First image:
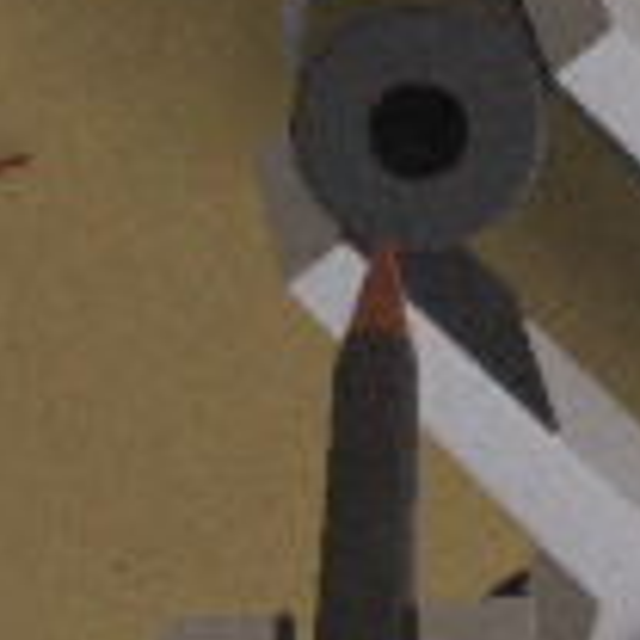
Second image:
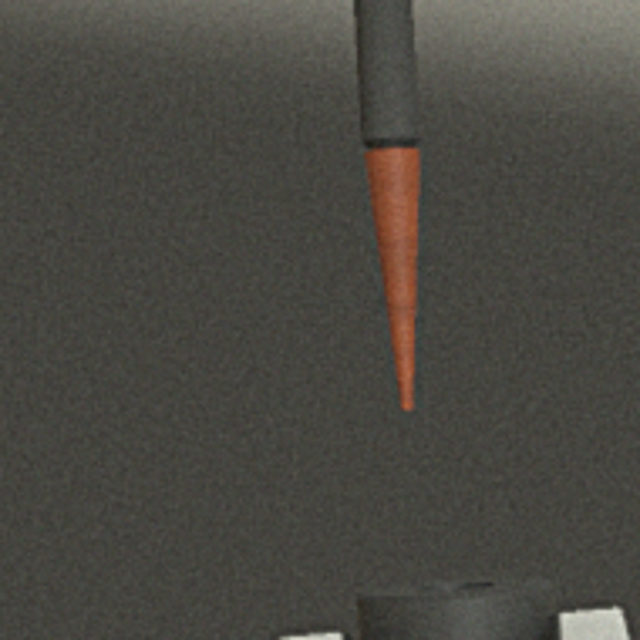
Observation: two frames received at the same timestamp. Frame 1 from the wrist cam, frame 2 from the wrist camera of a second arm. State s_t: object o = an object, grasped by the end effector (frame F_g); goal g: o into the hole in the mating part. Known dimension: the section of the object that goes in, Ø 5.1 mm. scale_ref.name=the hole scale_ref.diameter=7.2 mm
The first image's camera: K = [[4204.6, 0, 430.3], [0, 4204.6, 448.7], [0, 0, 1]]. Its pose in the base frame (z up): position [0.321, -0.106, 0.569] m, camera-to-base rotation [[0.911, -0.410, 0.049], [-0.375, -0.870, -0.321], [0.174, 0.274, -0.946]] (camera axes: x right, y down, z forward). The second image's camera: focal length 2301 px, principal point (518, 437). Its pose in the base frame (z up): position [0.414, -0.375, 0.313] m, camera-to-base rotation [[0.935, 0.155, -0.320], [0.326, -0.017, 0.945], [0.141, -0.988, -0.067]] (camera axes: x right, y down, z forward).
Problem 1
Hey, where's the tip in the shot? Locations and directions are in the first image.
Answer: (382, 241)
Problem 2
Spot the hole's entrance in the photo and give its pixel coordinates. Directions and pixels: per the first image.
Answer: (417, 131)
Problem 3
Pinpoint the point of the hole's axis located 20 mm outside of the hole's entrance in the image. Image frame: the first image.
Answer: (415, 223)
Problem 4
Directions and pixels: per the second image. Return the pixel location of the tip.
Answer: (406, 409)
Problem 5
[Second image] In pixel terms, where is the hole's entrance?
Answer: (454, 586)
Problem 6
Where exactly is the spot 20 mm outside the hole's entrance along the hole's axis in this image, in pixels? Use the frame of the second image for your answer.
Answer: (441, 366)
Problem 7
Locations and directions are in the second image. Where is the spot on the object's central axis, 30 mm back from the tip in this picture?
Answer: (387, 76)
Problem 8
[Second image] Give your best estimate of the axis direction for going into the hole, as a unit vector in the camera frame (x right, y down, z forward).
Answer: [0.06, 1.00, 0.02]
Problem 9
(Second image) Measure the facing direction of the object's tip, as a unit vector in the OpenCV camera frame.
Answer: [0.06, 1.00, 0.02]
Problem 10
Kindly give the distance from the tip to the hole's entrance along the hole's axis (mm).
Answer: 16.3 mm
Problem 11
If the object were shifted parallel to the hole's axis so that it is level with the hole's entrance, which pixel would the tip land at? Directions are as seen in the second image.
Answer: (417, 589)
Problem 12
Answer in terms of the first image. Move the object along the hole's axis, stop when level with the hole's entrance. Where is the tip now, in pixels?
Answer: (386, 166)
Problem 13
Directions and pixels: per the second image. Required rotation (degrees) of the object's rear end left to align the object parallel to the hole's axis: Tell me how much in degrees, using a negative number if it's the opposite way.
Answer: 0
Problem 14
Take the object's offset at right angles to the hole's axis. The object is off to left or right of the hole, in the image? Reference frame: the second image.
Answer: Left
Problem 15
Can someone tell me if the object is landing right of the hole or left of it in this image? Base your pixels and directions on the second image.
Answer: It's landing left of it.
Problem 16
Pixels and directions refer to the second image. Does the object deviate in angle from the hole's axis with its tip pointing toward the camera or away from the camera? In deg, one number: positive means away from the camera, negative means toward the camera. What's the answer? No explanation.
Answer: 0
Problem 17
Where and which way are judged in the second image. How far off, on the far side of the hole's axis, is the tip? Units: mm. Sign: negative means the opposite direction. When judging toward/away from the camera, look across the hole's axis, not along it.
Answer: -0.4
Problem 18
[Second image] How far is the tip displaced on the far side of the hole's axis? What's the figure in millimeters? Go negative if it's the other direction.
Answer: -0.4
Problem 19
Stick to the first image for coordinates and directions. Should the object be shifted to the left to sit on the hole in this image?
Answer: No
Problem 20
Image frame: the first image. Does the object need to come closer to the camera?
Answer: Yes.
